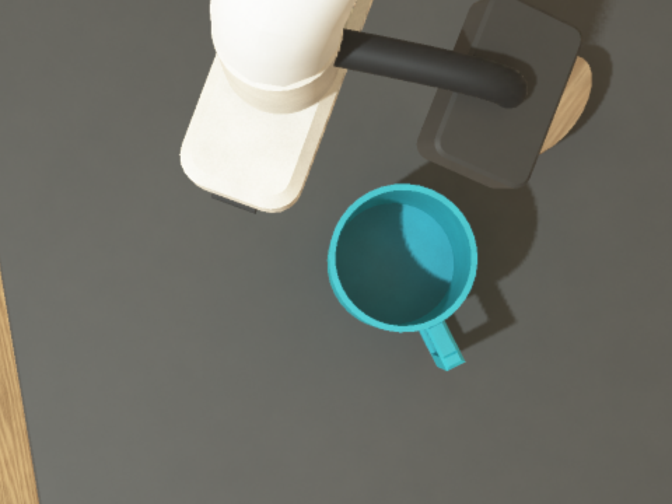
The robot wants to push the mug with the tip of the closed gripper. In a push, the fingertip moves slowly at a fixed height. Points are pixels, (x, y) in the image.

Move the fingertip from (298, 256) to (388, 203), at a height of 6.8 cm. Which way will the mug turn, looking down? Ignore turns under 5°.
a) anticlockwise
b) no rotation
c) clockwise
c
